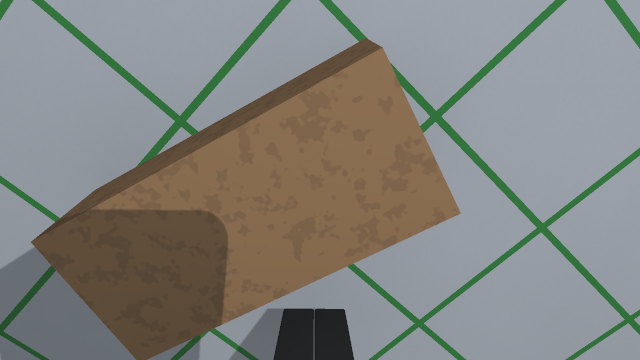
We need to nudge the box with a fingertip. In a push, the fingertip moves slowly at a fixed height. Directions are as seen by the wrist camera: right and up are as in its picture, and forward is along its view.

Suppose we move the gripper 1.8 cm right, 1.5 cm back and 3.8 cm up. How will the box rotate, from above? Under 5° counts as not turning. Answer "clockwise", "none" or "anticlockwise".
anticlockwise

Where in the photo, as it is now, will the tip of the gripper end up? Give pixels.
[409, 170]

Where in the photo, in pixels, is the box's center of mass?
[253, 200]

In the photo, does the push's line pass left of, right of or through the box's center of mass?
Right of it
